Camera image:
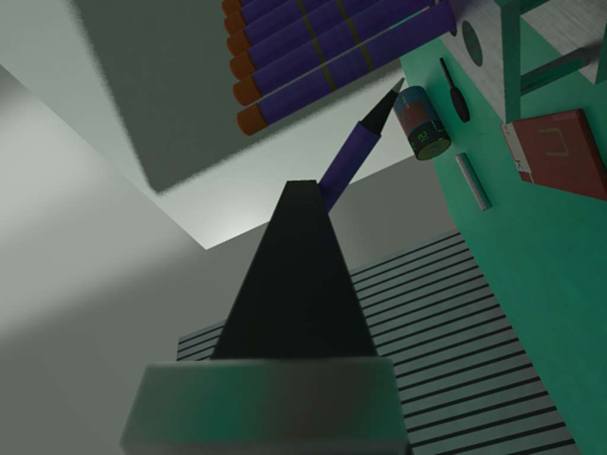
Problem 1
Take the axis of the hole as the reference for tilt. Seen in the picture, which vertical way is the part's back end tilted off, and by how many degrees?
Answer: Down, 31.5°
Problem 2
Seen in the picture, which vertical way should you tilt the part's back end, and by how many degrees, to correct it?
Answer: Up, 31.5°
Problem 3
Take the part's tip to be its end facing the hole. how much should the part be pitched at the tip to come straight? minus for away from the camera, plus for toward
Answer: -10.2°
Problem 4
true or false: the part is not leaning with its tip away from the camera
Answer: true
